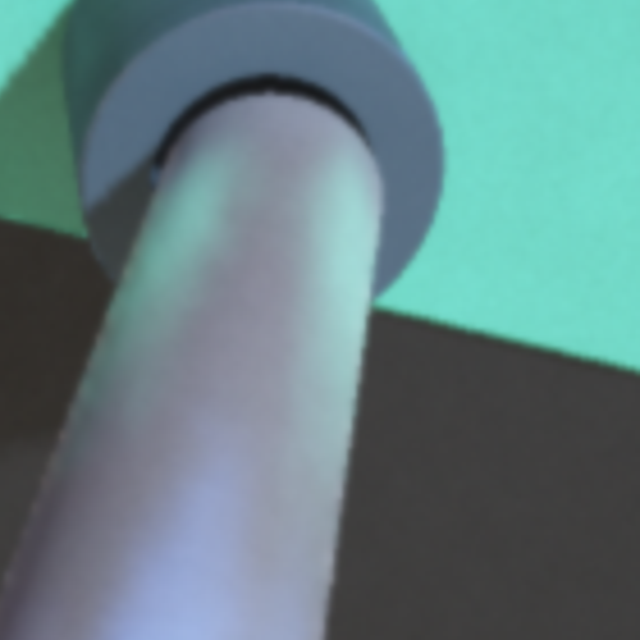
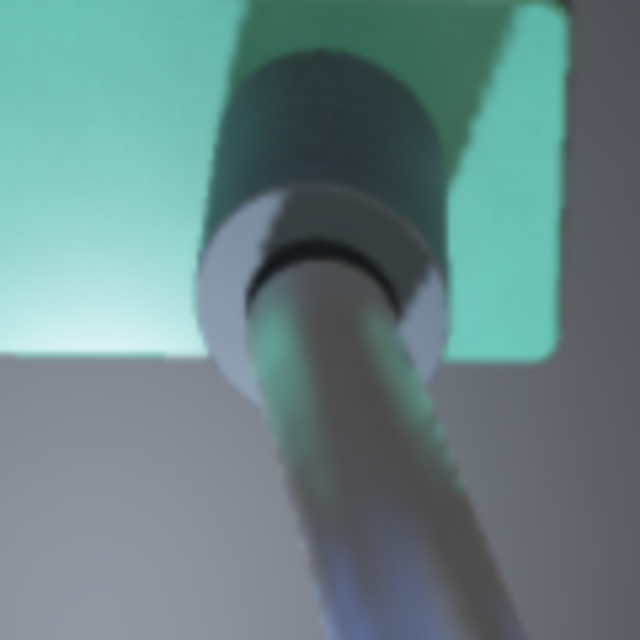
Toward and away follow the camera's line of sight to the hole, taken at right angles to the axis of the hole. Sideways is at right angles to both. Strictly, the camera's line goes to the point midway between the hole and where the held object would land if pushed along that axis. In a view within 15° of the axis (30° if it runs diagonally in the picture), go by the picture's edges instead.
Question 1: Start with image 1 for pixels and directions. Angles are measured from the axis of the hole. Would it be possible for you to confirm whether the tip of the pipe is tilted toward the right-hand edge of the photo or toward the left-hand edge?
It is tilted toward the right-hand edge.
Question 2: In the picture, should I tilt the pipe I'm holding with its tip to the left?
Yes
